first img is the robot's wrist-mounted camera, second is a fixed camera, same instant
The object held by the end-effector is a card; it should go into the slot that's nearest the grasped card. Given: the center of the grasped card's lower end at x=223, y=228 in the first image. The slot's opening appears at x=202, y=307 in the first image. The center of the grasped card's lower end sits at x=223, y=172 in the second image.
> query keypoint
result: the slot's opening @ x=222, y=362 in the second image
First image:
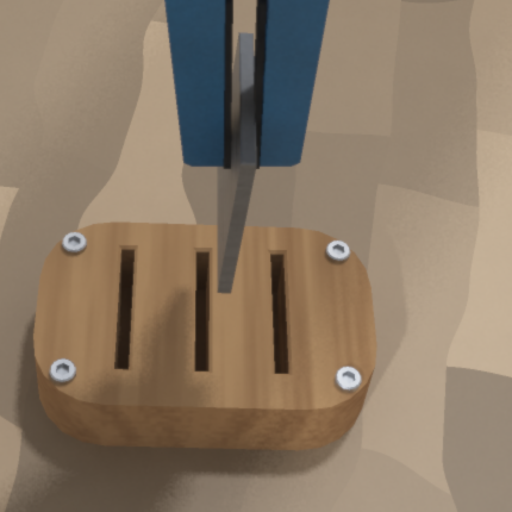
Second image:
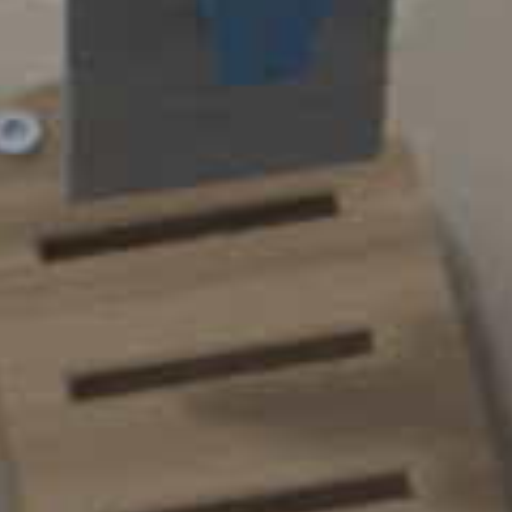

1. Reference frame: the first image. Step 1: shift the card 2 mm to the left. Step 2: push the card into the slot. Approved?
No. Swing the card's tail end 2° to the left, pivoting on its lower end. Then make that move, and push it straight in.
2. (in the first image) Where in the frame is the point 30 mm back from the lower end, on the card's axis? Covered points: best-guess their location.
x=245, y=104
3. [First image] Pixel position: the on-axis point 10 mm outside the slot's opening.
x=205, y=274
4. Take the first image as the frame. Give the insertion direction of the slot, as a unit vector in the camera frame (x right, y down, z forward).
[-0.06, 0.65, 0.76]
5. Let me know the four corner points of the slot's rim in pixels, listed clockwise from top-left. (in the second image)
x=68, y=374, x=370, y=325, x=377, y=350, x=73, y=399
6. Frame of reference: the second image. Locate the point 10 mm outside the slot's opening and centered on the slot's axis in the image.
x=222, y=294
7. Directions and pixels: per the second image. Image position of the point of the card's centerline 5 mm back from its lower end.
x=224, y=133
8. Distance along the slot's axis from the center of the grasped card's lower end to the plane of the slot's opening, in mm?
24 mm
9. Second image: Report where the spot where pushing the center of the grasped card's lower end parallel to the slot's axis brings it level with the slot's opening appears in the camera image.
x=222, y=337
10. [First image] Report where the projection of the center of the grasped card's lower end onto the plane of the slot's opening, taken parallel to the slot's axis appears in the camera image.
x=215, y=310
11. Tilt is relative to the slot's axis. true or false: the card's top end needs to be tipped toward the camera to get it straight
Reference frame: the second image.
true
